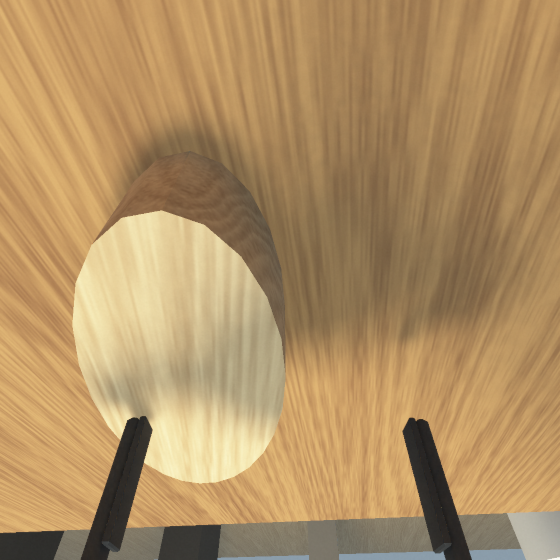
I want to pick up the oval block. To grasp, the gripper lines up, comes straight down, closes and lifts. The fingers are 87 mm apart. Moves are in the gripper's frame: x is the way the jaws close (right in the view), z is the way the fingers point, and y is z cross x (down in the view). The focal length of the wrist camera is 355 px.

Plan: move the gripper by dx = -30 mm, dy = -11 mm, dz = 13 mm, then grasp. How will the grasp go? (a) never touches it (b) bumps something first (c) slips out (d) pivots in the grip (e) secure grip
e

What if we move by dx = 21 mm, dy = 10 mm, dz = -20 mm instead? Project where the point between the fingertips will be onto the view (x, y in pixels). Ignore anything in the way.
(343, 497)
